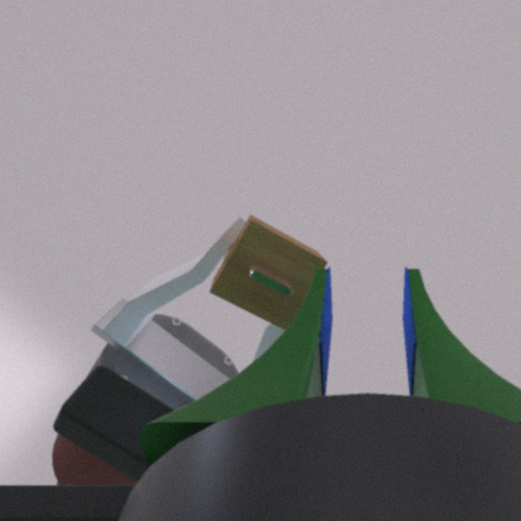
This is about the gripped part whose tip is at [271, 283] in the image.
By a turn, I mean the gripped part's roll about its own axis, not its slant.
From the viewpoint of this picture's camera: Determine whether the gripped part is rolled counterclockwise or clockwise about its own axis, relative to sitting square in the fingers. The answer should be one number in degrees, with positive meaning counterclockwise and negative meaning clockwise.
10

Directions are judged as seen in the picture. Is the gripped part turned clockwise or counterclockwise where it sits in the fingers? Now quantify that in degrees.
10° counterclockwise

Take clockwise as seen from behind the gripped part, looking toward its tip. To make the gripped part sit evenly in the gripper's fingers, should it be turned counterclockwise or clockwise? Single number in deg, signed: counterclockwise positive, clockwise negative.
10
